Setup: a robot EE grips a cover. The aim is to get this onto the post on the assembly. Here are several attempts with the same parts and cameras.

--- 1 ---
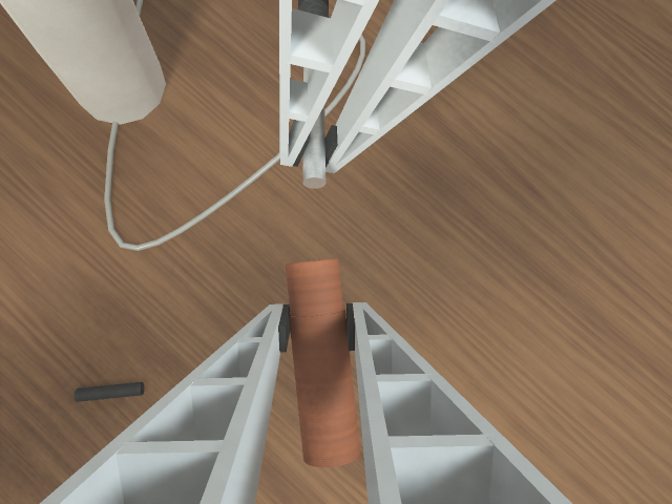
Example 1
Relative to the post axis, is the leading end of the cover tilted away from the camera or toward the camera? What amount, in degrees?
toward, 20°

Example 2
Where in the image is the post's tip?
(314, 183)

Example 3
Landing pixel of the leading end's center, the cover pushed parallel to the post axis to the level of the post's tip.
(311, 179)

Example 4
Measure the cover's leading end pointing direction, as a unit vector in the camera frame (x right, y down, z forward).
[-0.10, -0.99, 0.01]

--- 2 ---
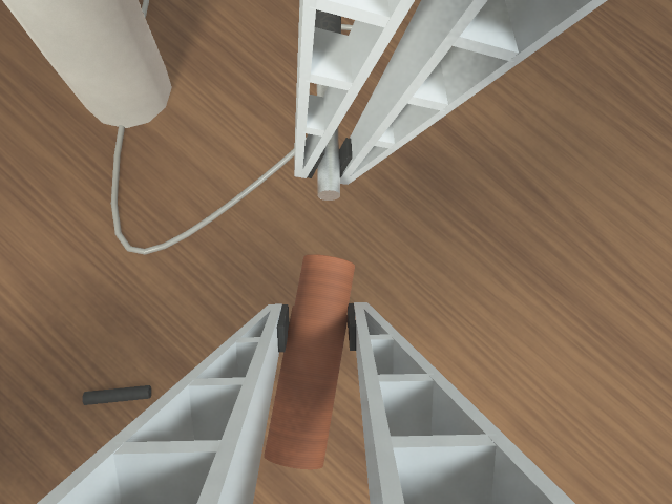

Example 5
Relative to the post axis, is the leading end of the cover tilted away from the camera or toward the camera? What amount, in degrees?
toward, 9°

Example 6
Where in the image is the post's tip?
(329, 195)

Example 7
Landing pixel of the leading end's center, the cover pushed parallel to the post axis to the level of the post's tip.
(328, 192)

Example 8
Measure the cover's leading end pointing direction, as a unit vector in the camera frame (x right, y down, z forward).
[0.17, -0.96, 0.20]

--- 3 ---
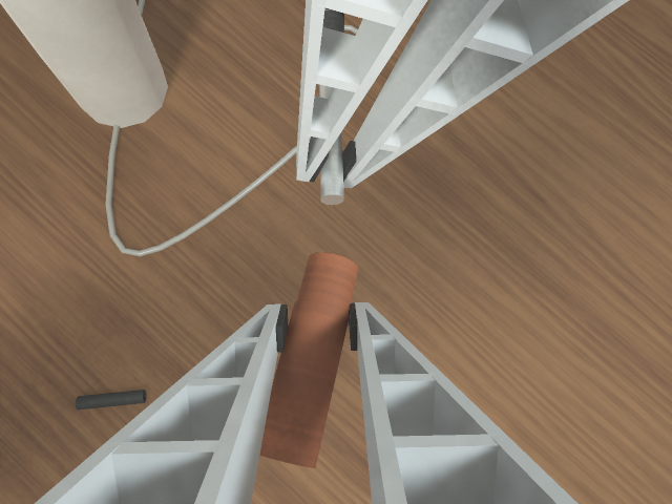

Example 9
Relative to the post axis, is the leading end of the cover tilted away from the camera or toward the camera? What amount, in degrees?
away, 2°

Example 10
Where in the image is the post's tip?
(332, 199)

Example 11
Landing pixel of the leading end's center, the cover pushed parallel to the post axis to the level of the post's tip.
(332, 205)

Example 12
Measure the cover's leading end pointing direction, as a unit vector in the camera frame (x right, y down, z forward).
[0.22, -0.90, 0.36]
